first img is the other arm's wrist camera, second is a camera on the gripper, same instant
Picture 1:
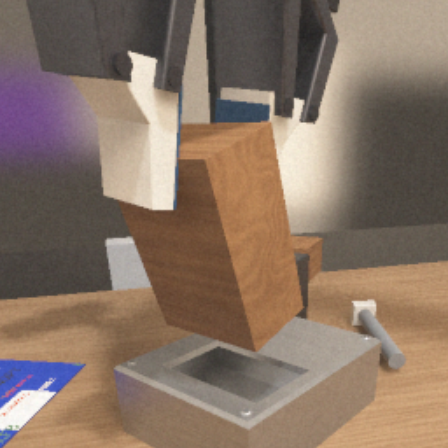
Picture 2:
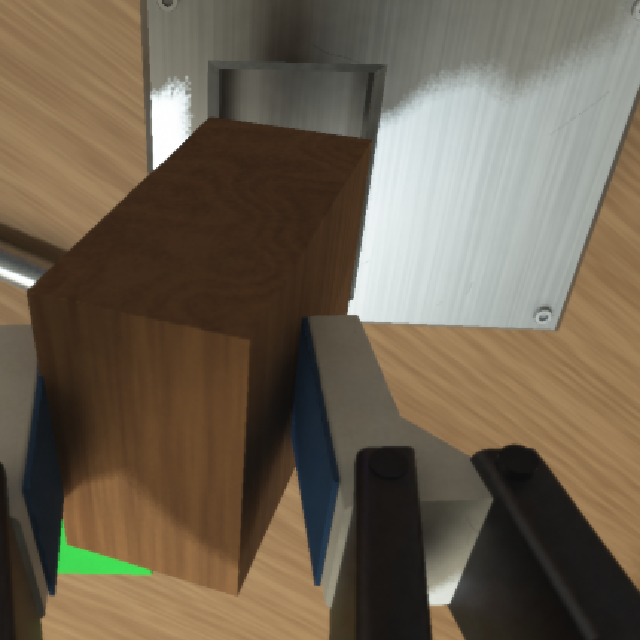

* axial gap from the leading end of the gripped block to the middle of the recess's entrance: 22.7 mm
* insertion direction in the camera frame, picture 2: [0.08, -0.68, 0.73]
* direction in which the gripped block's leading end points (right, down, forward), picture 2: [0.36, -0.62, 0.69]
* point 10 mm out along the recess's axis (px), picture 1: (234, 345)

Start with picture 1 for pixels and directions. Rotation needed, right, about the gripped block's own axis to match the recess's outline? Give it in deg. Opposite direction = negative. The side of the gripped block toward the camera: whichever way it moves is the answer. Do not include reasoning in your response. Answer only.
0
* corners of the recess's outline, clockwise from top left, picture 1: (168, 364), (218, 342), (302, 370), (255, 399)
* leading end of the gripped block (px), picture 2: (280, 250)
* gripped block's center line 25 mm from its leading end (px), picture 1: (216, 256)

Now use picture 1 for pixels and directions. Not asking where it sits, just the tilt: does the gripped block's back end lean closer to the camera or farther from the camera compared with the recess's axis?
closer

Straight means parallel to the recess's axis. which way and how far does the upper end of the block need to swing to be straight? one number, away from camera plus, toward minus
+12°

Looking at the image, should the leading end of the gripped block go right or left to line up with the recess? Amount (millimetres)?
0.1 mm left
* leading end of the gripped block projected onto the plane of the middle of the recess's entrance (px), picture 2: (281, 197)
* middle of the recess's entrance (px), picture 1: (234, 367)
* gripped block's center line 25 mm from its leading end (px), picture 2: (236, 317)

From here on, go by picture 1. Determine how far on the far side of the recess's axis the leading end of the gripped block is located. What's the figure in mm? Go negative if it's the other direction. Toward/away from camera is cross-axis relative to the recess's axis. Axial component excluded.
-1.8

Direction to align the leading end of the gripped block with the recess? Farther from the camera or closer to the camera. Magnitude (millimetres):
1.8 mm farther
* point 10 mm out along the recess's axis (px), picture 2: (287, 213)
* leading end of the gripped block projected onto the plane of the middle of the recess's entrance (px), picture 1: (235, 369)
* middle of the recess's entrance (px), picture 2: (287, 191)
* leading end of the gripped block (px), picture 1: (233, 316)

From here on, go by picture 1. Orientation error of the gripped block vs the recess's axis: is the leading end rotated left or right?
right

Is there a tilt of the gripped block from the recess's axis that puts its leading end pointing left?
no
